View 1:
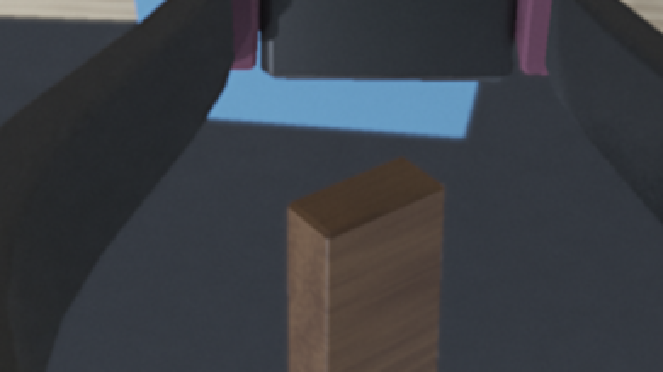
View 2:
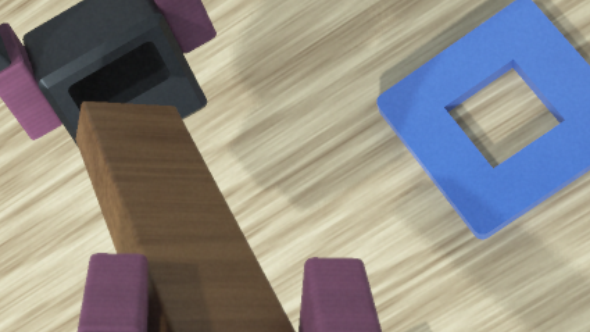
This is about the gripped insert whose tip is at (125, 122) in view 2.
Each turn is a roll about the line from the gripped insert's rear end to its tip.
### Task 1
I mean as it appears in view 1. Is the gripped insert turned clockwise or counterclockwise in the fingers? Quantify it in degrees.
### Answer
Counterclockwise, 10.9°
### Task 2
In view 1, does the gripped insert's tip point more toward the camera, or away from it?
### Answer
Toward
